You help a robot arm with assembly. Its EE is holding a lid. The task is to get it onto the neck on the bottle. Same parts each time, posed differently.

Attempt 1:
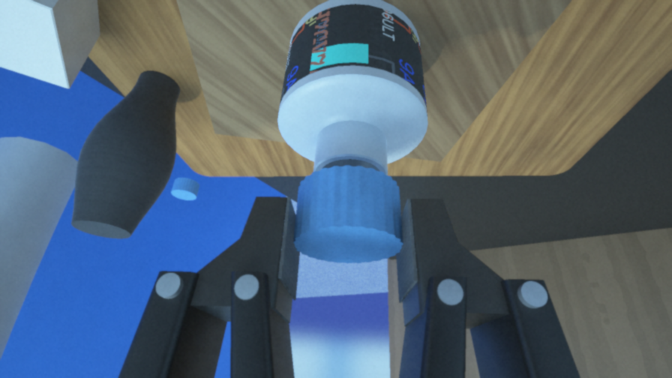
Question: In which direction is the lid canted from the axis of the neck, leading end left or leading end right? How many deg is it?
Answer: left, 1 degree
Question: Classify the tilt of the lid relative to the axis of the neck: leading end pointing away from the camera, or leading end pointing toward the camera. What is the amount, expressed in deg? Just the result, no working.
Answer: away, 2 degrees
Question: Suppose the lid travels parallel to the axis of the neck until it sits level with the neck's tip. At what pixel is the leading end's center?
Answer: (349, 168)

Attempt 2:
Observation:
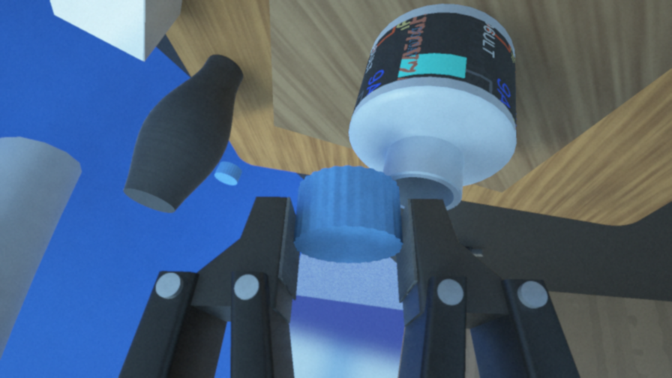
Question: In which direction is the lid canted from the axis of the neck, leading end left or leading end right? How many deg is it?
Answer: left, 12 degrees
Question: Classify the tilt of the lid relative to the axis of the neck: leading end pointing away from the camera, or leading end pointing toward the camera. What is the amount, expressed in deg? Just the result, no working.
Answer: away, 1 degree
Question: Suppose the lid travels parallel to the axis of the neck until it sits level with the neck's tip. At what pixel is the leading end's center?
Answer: (351, 180)

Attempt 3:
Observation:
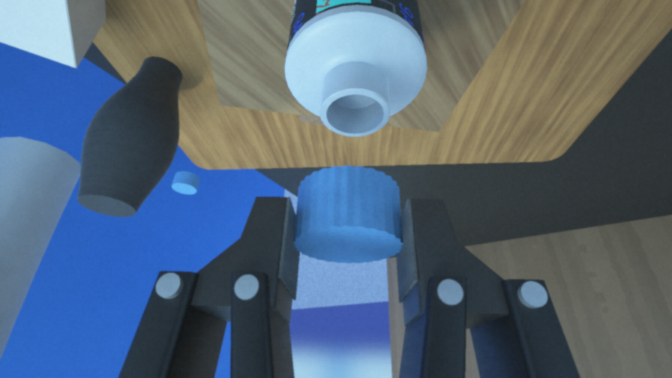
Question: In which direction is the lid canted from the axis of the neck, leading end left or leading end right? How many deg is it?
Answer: 0 degrees
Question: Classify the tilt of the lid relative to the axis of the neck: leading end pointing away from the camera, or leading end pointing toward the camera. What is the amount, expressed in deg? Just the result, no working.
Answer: 0 degrees
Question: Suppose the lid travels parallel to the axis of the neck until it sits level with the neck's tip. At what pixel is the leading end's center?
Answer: (349, 117)
